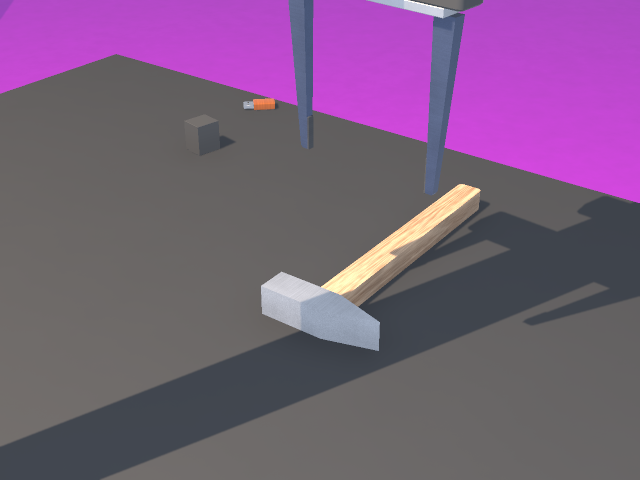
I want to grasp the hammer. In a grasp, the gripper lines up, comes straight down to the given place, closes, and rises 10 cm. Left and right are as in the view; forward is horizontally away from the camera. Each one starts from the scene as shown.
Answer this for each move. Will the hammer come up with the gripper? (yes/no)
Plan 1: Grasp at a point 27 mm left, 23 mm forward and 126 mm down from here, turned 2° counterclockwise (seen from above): yes
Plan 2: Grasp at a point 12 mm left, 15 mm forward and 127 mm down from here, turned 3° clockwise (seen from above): yes
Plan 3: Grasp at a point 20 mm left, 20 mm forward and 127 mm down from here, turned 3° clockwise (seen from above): yes
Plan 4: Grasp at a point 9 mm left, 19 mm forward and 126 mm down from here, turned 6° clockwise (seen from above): yes
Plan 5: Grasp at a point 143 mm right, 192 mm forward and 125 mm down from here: no
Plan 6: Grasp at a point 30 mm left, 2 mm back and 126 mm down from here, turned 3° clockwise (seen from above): no
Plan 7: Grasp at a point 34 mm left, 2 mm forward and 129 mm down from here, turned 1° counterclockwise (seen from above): no
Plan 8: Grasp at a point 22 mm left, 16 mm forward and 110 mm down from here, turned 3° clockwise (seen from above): no
